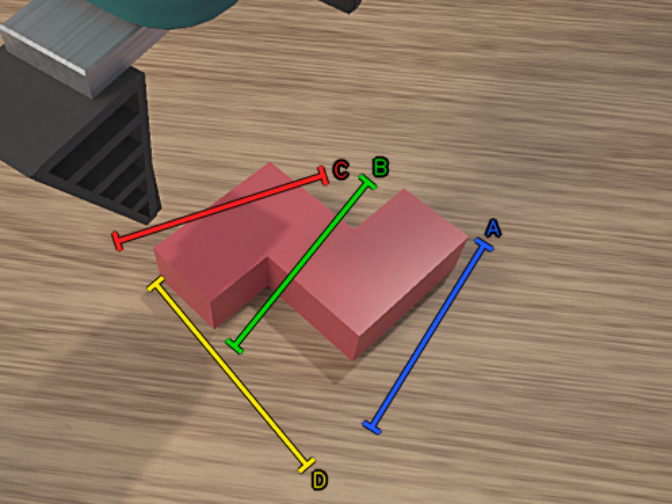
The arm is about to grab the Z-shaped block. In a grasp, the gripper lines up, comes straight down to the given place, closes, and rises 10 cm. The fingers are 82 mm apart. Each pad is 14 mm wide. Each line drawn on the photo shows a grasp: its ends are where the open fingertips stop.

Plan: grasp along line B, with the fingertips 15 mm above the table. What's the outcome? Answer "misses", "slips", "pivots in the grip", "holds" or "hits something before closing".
holds
